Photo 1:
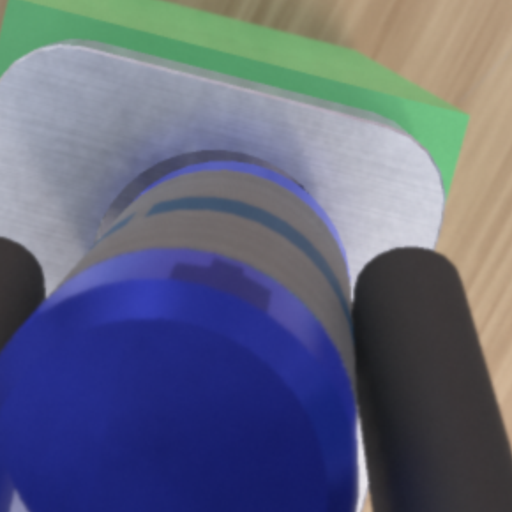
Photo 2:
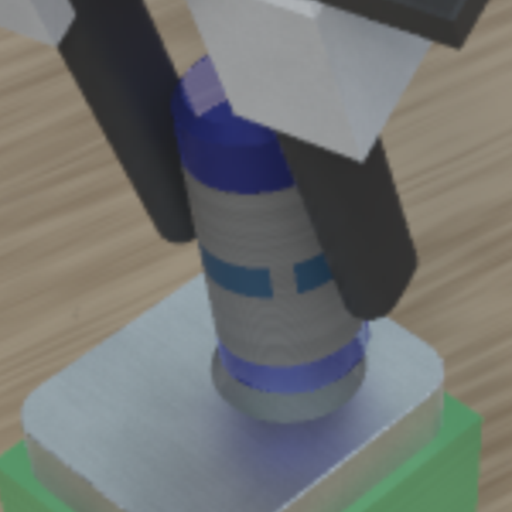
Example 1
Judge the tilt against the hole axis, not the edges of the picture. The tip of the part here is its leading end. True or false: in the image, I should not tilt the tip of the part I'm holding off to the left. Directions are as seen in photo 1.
False
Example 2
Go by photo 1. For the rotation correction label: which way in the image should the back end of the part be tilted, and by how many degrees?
Right, 5°
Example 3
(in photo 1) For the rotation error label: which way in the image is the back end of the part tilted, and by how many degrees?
Left, 5°
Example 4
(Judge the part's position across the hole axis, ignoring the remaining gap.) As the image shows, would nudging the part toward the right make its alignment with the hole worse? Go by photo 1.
Yes
